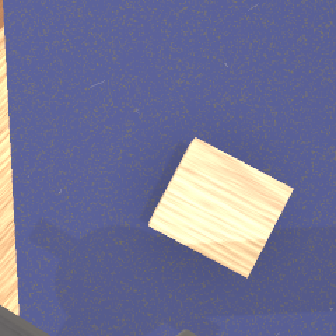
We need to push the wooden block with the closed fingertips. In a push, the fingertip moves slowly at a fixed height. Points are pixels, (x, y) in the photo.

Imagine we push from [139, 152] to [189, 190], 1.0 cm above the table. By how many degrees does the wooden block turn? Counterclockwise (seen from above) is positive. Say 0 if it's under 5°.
0
